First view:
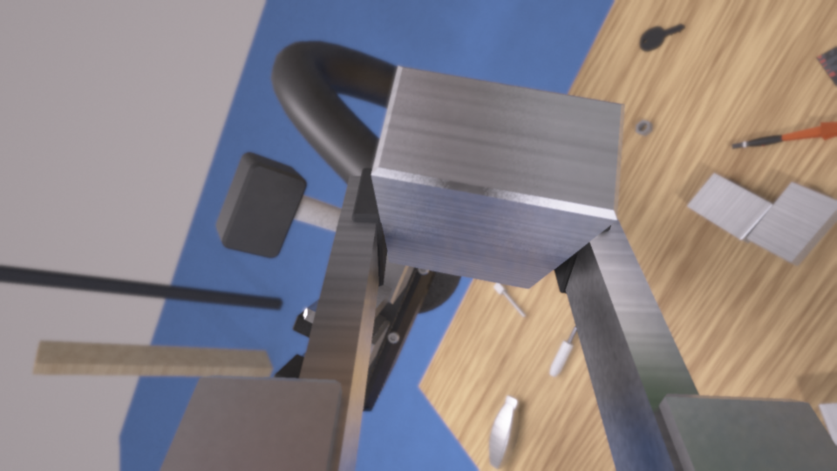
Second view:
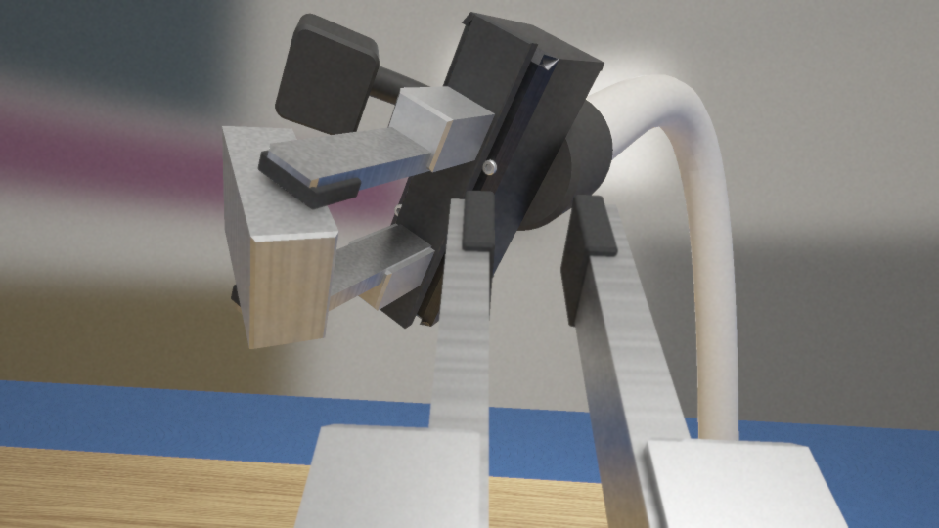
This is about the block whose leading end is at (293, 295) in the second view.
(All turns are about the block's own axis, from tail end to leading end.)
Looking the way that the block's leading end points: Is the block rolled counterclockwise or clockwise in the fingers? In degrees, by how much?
9° clockwise
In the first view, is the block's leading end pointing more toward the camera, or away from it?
Away
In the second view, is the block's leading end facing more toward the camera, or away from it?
Toward
